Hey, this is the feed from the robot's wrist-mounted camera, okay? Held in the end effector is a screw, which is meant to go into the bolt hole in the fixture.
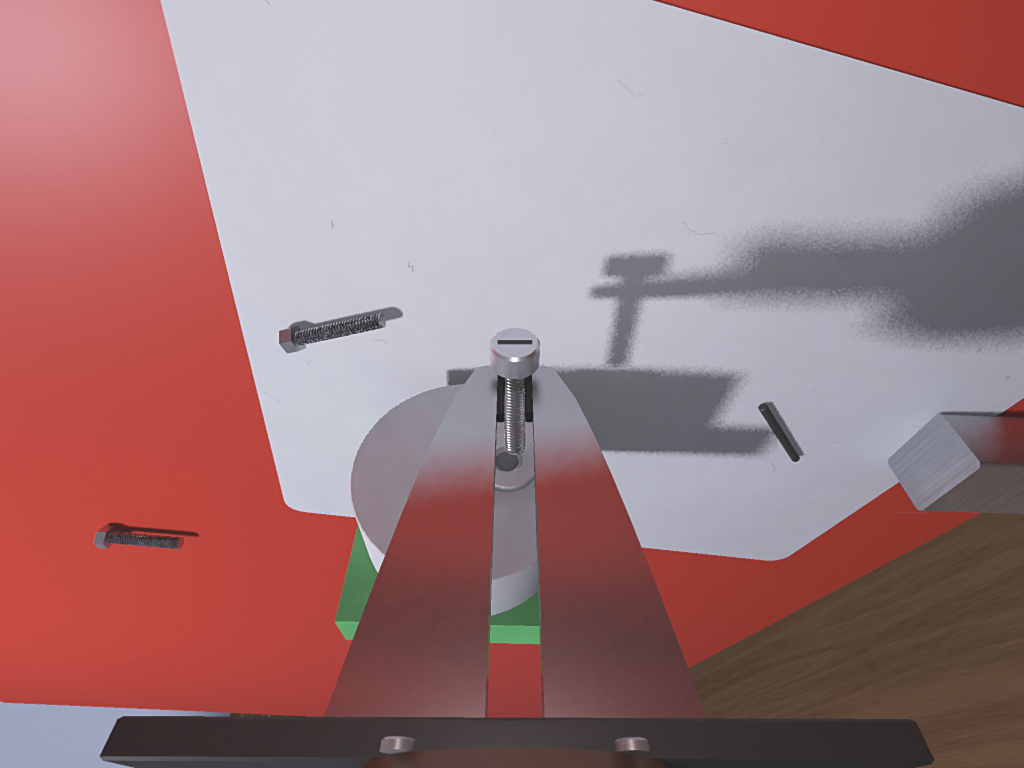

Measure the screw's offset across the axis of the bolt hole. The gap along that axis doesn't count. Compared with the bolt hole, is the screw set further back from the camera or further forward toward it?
Further back
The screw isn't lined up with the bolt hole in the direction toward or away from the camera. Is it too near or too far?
Too far
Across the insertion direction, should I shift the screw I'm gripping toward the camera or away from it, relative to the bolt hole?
I should shift it toward the camera.
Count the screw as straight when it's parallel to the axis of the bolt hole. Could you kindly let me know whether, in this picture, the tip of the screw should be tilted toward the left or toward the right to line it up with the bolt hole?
The tip should be tilted toward the left.
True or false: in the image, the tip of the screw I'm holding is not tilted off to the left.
True
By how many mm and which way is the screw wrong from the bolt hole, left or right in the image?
2.5 mm right
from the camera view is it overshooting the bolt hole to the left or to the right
to the right
